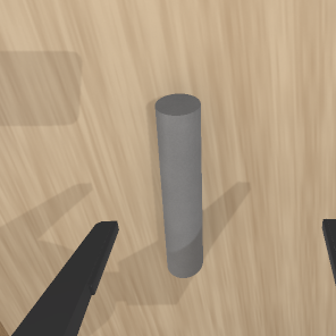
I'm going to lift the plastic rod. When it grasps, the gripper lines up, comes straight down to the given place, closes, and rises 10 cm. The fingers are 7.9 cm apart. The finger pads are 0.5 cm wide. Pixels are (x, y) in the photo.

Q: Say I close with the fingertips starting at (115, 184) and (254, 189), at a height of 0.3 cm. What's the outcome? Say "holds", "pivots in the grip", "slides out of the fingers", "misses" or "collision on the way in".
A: holds
